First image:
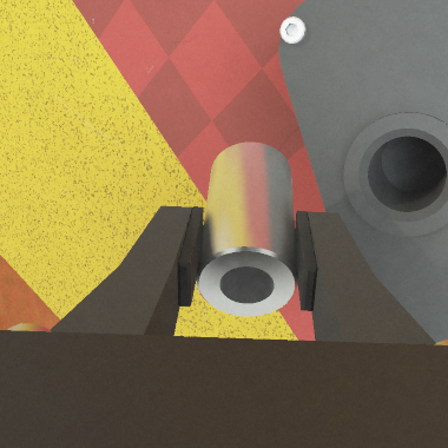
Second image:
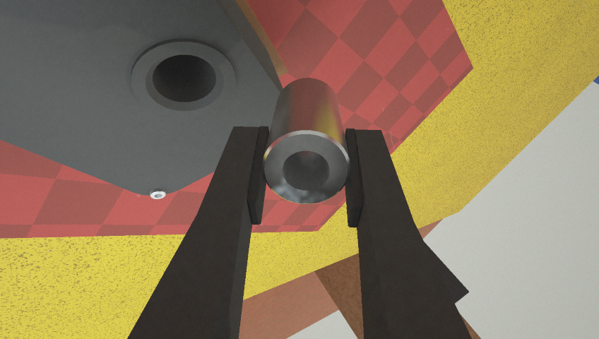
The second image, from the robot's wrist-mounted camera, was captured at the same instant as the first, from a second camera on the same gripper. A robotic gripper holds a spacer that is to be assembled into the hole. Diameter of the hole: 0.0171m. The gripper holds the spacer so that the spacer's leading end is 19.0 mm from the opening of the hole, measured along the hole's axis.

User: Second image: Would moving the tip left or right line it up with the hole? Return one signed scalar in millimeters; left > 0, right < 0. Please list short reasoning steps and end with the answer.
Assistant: Tip at (307, 108), hole at (186, 84)
Gap along the axis ≈ 19.0 mm
Pushed straight in, it lands at (286, 61)
Its miss has a component of 102.4 px right
Scale that way ≈ 3.52 px/mm
Offset = 102.4 / 3.52 = 29.1 mm
Final answer: +29.1
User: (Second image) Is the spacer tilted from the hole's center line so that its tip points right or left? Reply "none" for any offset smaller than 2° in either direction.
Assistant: Right
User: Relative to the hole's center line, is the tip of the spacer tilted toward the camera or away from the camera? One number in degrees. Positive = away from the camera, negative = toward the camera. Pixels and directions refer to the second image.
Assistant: +29
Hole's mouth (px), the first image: (405, 175)
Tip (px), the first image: (251, 176)
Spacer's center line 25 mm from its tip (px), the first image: (247, 263)
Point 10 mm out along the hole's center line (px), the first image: (401, 183)
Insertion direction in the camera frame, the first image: [0.33, -0.21, 0.92]
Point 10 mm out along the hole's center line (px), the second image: (191, 110)
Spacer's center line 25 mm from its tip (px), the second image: (306, 157)
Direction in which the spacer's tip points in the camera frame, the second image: [0.03, -0.54, 0.84]
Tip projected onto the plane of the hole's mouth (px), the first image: (279, 164)
